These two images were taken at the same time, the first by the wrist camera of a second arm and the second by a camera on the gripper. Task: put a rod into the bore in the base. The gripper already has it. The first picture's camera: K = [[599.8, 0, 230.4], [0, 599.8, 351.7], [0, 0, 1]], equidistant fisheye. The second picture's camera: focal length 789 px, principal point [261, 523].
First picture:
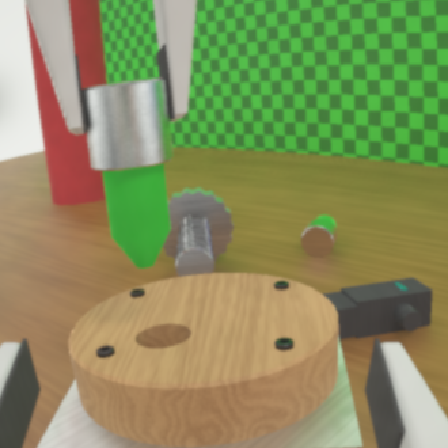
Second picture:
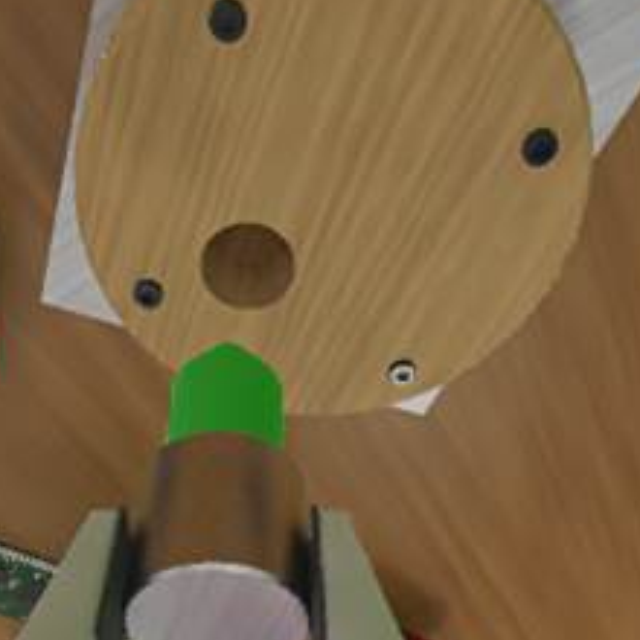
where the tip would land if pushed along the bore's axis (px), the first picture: [155, 339]
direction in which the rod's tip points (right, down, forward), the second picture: [0.00, -0.75, 0.66]
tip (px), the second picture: [229, 354]
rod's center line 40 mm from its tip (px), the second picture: [219, 569]
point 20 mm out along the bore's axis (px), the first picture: [154, 267]

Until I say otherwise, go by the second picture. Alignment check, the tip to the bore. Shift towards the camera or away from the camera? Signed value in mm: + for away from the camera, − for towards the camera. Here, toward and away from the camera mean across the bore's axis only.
-1.7

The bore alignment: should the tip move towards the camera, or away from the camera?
towards
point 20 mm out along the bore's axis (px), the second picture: [245, 339]
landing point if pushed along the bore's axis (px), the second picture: [233, 276]
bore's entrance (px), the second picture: [247, 268]
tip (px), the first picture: [145, 265]
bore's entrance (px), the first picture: [163, 335]

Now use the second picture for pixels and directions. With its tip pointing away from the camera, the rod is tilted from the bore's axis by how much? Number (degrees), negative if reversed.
-1
